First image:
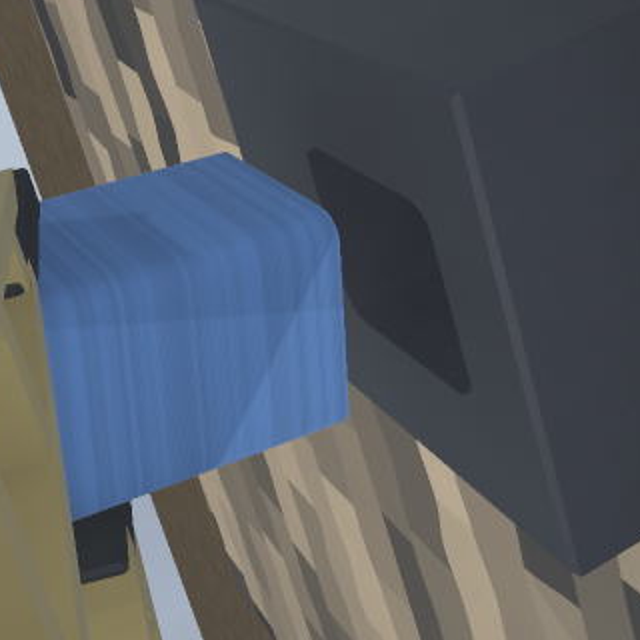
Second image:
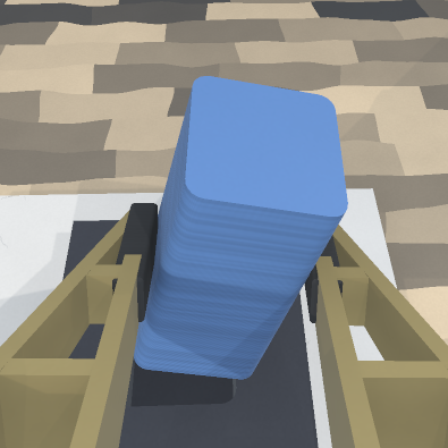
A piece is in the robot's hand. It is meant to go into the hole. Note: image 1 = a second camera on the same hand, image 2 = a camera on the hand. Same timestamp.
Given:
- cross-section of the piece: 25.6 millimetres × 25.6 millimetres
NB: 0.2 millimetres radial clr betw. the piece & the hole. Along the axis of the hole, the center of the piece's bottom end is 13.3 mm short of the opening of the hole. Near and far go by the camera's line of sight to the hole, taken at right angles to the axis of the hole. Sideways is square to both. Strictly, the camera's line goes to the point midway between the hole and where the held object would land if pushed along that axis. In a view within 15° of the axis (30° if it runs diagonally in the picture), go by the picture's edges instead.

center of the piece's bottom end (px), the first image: [279, 280]
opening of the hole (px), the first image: [384, 265]
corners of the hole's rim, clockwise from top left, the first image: [302, 140], [423, 207], [476, 406], [352, 312]
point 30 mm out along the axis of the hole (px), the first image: [165, 377]
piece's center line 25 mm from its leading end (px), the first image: [83, 341]
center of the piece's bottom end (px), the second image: [197, 314]
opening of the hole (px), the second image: [178, 346]
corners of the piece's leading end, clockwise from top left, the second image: [145, 254], [253, 268], [254, 380], [131, 367]
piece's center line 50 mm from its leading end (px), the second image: [252, 177]
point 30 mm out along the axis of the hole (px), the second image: [172, 270]
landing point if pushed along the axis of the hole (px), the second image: [198, 345]
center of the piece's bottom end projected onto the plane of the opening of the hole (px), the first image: [374, 232]
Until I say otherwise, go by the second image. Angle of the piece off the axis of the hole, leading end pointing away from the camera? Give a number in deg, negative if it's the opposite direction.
5
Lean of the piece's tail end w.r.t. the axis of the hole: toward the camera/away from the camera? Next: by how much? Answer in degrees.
toward, 5°
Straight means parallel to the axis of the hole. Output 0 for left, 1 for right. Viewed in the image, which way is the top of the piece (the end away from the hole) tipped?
1
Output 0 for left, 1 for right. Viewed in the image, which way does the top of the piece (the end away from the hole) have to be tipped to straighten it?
0
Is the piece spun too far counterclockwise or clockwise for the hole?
Clockwise
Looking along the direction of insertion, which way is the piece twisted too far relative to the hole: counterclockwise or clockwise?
clockwise
